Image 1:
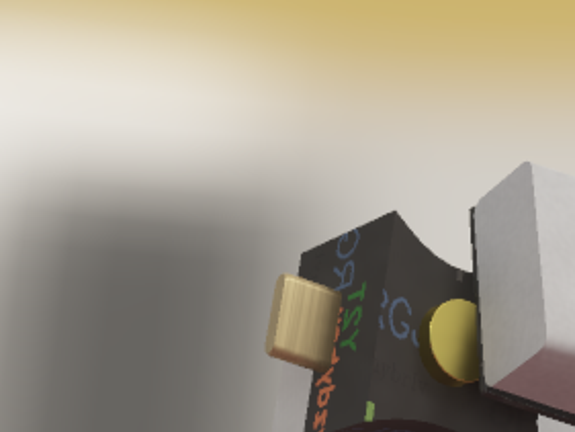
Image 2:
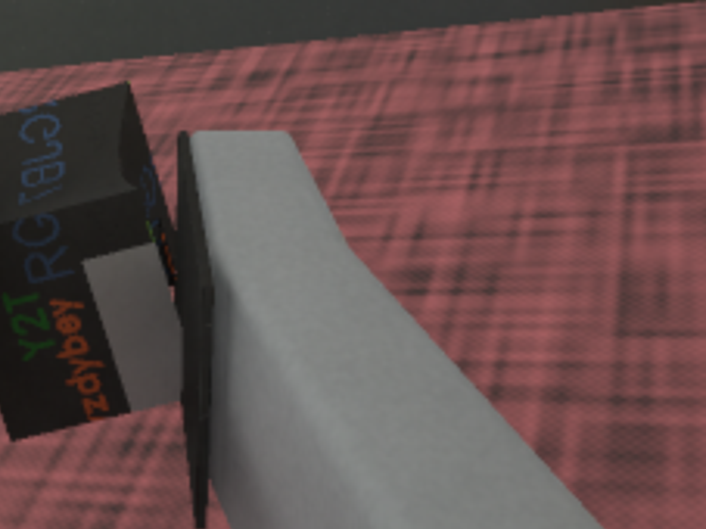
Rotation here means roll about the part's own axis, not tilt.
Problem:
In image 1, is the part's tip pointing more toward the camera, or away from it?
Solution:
toward
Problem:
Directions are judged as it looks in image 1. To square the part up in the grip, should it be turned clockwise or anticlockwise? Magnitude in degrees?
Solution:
anticlockwise, 16 degrees
